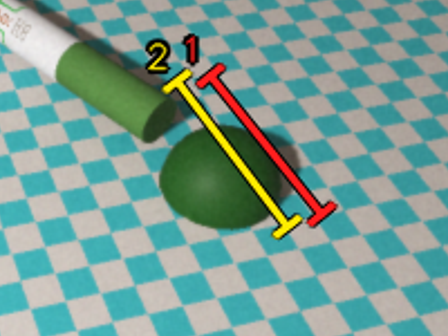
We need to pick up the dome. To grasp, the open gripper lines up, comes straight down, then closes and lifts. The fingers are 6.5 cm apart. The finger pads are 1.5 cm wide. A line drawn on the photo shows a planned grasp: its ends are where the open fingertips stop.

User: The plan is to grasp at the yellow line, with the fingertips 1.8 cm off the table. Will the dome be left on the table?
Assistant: Yes
